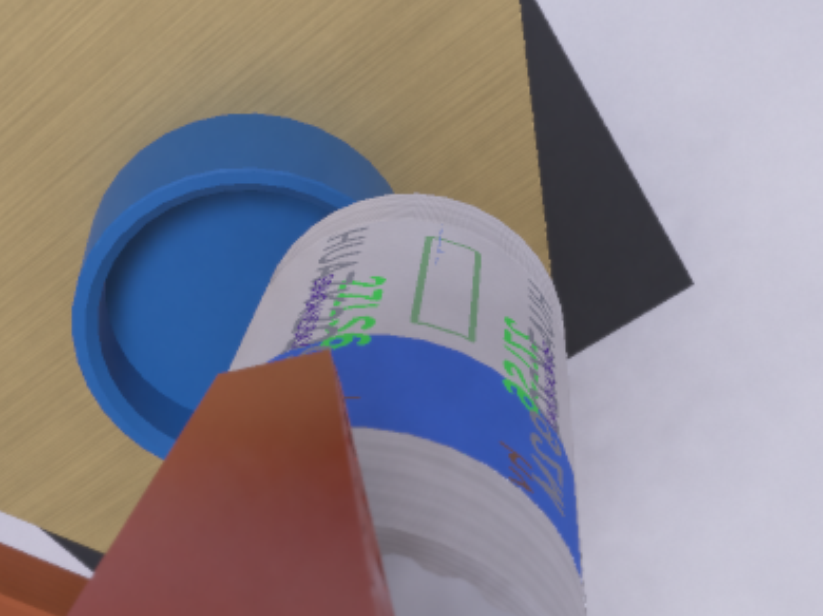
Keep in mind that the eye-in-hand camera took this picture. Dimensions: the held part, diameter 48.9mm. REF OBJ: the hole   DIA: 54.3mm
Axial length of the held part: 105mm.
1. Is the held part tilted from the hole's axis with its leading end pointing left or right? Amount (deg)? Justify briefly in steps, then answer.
Leading end at [409, 342]
50 mm back along its center line: [379, 506]
If it were straight, that would be at [440, 546]
The difference has a component of 60.9 px left
At about 7.78 px/mm, that's 60.9 / 7.78 = 7.8 mm
Its back end leans asin(7.8 / 50) = 9° that way, so its leading end points right
Final answer: Right, 9°
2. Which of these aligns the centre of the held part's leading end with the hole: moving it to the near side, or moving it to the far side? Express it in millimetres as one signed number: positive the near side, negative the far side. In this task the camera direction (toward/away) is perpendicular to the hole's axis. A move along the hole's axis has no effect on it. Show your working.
Leading end at [409, 342], hole at [250, 342]
Gap along the axis ≈ 16.7 mm
Pushed straight in, it lands at [401, 291]
Its miss has a component of 41.2 px to the near side
Scale that way ≈ 5.09 px/mm
Offset = 41.2 / 5.09 = 8.1 mm
Final answer: -8.1
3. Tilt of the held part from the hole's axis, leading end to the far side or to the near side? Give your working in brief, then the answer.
Leading end at [409, 342]
50 mm back along its center line: [379, 506]
If it were straight, that would be at [440, 546]
The difference has a component of 38.6 px to the near side
At about 5.92 px/mm, that's 38.6 / 5.92 = 6.5 mm
Its back end leans asin(6.5 / 50) = 7° that way, so its leading end points to the far side
Final answer: Far side
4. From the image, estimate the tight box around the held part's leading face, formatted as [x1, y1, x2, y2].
[273, 203, 550, 463]
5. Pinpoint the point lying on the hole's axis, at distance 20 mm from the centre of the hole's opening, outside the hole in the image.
[248, 407]
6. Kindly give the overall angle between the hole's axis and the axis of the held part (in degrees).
12°
